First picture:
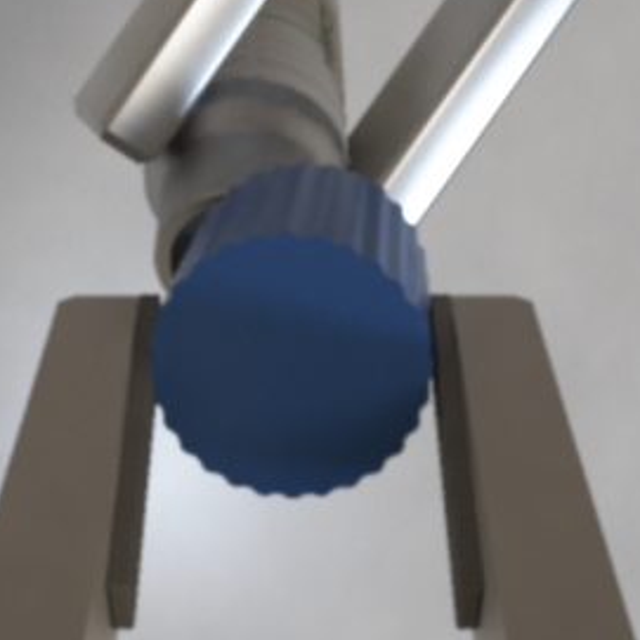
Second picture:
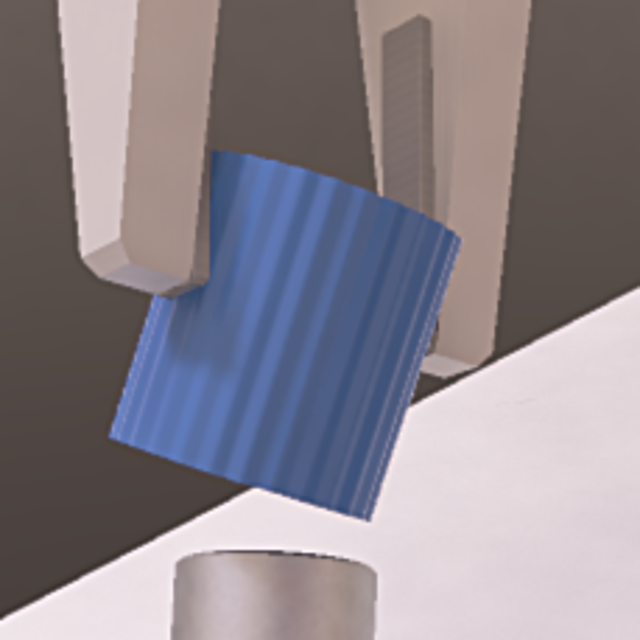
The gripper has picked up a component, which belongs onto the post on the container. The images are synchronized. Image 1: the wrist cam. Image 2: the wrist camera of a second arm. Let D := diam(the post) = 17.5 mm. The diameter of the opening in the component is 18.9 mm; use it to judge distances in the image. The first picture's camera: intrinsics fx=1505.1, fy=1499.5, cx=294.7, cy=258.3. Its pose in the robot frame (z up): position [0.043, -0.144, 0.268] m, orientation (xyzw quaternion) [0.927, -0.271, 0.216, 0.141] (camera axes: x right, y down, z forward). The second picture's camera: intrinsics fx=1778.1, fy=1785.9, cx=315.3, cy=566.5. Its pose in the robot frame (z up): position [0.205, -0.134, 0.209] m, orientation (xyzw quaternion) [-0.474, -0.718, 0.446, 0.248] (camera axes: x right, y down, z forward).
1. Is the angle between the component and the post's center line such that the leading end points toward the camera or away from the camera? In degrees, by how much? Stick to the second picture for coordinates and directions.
13 degrees away
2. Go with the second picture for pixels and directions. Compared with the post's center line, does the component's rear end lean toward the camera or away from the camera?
toward
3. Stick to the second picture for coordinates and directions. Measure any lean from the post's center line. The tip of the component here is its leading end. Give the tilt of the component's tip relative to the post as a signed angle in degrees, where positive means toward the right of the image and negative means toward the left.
-15°
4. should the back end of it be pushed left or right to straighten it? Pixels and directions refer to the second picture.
left
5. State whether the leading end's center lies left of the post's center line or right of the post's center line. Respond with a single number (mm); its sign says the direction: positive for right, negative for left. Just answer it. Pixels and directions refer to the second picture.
-3.4
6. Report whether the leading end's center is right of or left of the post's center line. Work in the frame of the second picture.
left
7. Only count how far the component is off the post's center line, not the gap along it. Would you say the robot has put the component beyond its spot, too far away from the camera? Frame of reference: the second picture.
No
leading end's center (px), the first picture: (307, 278)
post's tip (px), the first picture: (241, 263)
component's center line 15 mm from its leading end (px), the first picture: (297, 331)
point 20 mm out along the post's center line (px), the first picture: (235, 395)
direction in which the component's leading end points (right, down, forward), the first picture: [0.07, -0.29, 0.95]
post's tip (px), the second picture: (276, 566)
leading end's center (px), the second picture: (240, 479)
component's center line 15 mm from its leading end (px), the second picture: (296, 305)
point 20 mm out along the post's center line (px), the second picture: (288, 340)
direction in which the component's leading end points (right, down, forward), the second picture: [-0.31, 0.95, 0.06]
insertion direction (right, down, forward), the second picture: [-0.05, 0.99, -0.15]
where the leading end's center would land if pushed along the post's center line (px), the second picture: (236, 552)
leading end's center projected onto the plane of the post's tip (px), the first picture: (307, 240)
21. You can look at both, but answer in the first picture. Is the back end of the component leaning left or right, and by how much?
Left, 4°
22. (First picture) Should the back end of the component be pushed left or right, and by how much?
Right, 4°
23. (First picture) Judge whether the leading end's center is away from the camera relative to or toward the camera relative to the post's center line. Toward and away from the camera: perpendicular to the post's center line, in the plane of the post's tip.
toward
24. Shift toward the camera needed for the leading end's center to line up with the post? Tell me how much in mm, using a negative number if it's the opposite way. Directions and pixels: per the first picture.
-2.9
